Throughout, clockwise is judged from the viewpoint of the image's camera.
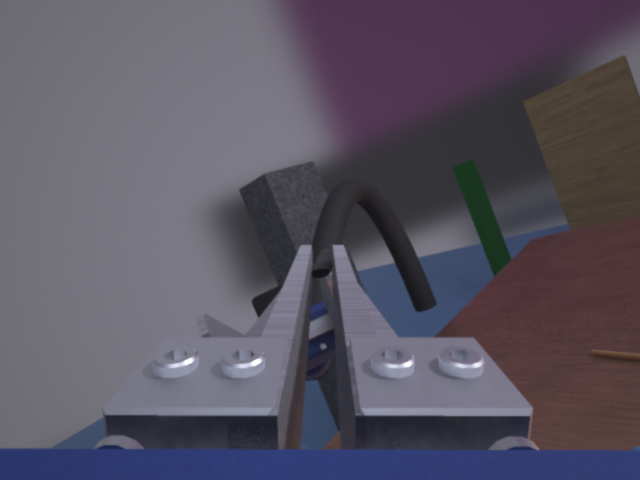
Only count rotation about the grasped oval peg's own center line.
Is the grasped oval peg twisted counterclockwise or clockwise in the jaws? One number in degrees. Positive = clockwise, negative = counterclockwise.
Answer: -10
